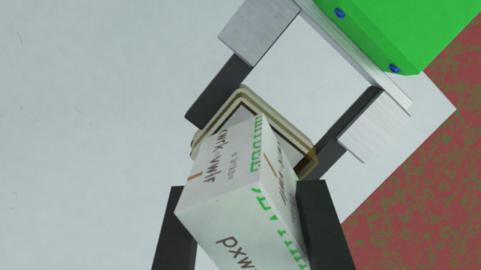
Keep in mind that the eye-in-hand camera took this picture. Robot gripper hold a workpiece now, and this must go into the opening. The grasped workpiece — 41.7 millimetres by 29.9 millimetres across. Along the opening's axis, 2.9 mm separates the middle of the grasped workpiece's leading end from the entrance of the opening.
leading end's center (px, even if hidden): x=253, y=161
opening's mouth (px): x=254, y=159
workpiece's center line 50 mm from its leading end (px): x=246, y=244
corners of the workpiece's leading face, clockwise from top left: x=206, y=139, x=261, y=114, x=298, y=182, x=246, y=200
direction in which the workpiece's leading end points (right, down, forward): [0.08, -0.47, 0.88]
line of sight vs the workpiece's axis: 33°
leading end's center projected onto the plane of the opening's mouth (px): x=253, y=158
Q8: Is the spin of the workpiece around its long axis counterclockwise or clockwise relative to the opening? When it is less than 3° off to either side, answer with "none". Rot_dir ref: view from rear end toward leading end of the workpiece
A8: clockwise
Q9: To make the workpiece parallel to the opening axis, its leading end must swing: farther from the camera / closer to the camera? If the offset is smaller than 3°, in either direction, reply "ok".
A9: farther
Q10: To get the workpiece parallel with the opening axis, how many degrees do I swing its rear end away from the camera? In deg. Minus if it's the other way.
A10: -5
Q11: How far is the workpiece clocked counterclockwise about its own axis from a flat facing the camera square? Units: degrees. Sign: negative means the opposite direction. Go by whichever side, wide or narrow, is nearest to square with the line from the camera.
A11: 31
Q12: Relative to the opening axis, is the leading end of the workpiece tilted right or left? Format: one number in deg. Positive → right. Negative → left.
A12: 5
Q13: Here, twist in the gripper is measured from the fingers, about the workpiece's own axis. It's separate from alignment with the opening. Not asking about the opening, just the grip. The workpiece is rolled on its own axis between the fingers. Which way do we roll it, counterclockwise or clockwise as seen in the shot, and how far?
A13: Clockwise, 25°
